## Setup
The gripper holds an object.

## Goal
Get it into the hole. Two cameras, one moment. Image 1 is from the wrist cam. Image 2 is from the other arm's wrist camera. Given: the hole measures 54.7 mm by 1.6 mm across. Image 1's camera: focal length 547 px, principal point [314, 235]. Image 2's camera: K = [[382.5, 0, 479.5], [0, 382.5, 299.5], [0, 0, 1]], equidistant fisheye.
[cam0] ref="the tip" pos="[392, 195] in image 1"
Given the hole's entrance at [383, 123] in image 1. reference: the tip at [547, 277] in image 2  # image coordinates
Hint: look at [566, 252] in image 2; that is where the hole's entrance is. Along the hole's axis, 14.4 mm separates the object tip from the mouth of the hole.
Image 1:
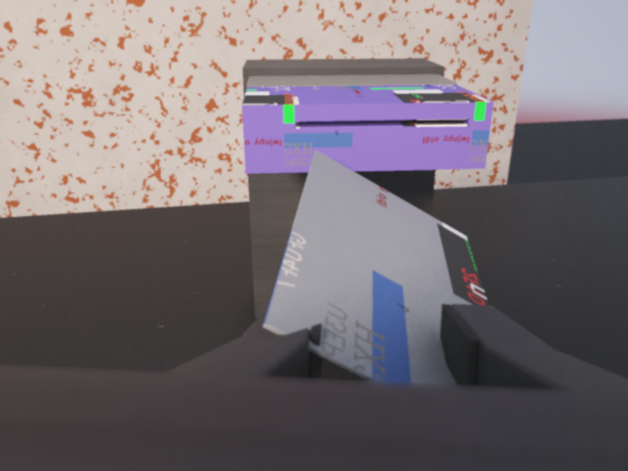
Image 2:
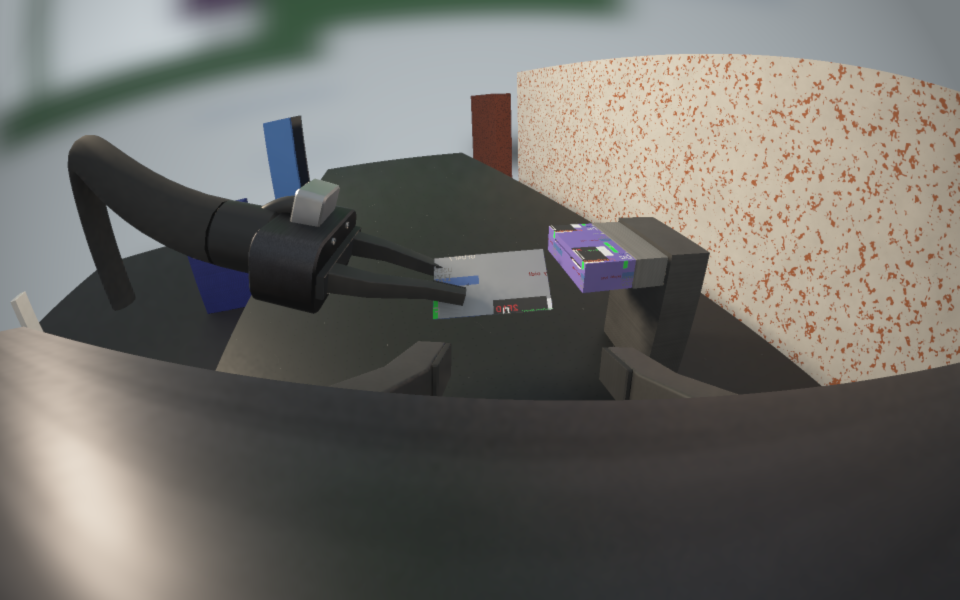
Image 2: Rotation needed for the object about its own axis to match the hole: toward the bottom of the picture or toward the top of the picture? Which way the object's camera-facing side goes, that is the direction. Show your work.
Across its tip, its midline runs from [543, 250] to [552, 307]
Matched to the hole, that would run from [543, 263] to [552, 294]
So it's rolled about 30° toward the bottom of the picture
Answer: up
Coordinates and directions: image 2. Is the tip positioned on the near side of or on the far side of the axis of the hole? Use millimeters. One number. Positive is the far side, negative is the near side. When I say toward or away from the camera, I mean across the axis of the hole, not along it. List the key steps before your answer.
Image 2: tip at [547, 277], hole at [566, 252]
Image 1: tip at [392, 195], hole at [383, 123]
Let g be the gap along the axis, d the offset away from image 2's camera, and s the offset downward in image 2
s ≈ 17.4 mm
In image 2 it looks 15.8 mm out along the axis: 0.94 g + 0.34 d - 0.01 s = 15.8
In image 1 it looks -12.0 mm across the axis (right is positive): -0.96 d - 0.29 s = -12.0
Solving: g = 14.4 mm, d = 7.2 mm
Answer: 7.2
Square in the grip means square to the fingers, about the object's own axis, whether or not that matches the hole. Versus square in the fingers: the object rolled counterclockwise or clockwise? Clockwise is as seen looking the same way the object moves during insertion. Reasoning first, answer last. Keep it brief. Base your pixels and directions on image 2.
Across its tip, its midline runs from [543, 250] to [552, 307]
Square in the fingers, that would run from [543, 263] to [552, 294]
So it's rolled about 29° clockwise
Answer: clockwise
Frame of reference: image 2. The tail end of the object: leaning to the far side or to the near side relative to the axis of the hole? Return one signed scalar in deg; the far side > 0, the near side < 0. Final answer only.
10
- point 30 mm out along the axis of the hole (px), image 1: [404, 147]
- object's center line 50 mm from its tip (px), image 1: [398, 282]
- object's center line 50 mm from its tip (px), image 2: [481, 283]
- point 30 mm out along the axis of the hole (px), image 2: [527, 255]
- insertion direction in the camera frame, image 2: [0.99, -0.10, 0.11]
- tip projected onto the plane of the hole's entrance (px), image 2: [565, 276]
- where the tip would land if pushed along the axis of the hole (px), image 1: [383, 180]
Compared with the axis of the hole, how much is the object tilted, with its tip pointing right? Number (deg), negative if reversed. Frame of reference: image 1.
9
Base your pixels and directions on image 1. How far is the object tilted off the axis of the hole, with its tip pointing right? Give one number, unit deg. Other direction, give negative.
9
